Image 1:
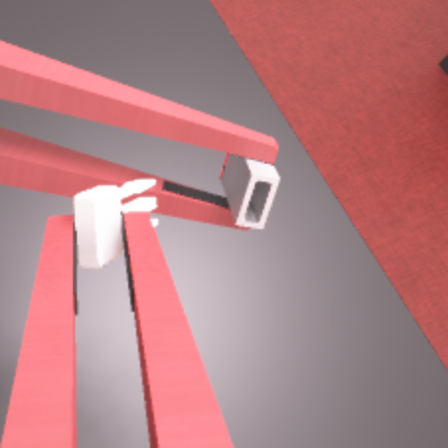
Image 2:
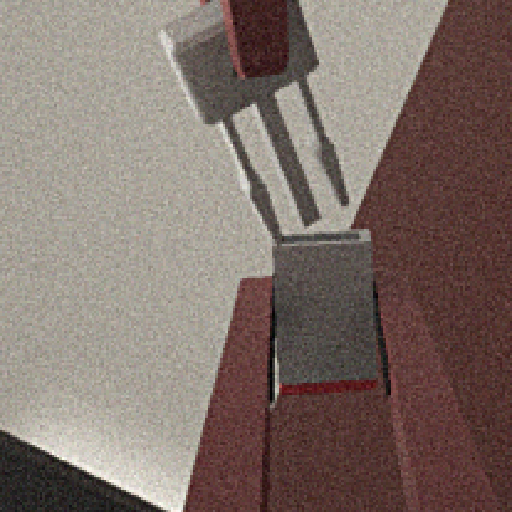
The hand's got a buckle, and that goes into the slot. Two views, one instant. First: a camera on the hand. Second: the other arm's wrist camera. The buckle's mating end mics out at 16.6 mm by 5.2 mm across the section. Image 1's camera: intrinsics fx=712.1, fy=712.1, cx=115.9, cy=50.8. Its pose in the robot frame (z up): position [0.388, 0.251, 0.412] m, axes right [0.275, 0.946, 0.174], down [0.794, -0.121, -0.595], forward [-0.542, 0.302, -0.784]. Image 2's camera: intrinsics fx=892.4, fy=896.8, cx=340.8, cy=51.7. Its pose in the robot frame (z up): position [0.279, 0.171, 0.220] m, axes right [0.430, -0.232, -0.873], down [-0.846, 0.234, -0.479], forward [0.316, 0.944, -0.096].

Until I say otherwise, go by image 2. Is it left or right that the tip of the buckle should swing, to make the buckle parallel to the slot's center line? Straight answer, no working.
left

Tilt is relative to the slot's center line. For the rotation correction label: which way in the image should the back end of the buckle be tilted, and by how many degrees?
Right, 13°

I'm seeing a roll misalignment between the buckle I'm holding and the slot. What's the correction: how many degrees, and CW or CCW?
21° CW

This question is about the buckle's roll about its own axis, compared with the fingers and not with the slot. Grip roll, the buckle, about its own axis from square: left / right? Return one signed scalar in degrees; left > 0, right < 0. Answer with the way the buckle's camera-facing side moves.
-1

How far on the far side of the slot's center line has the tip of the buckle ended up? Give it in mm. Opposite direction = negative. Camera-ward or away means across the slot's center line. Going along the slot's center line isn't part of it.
-42.6

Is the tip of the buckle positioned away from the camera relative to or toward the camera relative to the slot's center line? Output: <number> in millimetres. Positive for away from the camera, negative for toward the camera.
-42.6

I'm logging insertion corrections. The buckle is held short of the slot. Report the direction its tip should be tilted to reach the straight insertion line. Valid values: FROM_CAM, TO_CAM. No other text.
TO_CAM

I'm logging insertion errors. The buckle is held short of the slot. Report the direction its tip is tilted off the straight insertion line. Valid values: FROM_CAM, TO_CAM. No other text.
FROM_CAM
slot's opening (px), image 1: (257,202)
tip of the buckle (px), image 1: (149,201)
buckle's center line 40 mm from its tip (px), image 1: (95,227)
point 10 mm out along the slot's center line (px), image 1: (264,218)
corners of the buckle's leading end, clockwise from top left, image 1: (140,179), (154,179), (158,224), (143,224)
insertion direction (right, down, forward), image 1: [-0.04, -0.36, 0.93]
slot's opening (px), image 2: (321,237)
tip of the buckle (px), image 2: (307,216)
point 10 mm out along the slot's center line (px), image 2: (319,193)
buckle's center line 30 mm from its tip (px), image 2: (256,87)
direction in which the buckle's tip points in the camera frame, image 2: [0.24, 0.78, 0.58]
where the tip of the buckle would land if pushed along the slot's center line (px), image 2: (311,302)
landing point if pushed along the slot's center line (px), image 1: (145,177)

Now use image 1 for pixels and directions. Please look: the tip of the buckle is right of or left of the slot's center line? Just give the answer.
left
